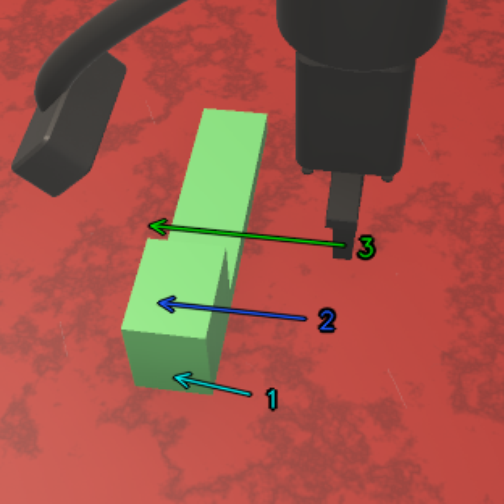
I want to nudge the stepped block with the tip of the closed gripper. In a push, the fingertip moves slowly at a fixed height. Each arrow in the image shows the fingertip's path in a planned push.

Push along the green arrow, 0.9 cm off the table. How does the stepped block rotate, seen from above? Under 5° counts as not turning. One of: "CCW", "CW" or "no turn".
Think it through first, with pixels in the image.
The push goes from (343, 245) to (151, 225).
In the image, it goes mostly left.
The center of mass is at (196, 264). Projected to the push's height, it's at (197, 273).
The push's line passes above the center of mass.
Pushing left, above the center of mass, turns it counterclockwise.
Answer: CCW
